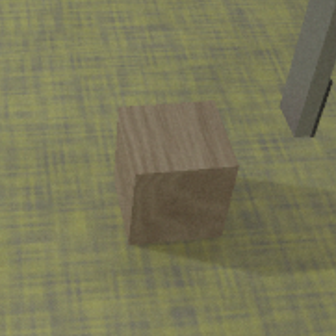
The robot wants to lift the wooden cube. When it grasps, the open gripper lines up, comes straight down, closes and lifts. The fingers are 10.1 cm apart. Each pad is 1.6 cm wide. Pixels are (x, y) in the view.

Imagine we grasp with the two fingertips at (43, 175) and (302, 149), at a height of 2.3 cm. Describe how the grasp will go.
It's held firmly, and lifts cleanly.
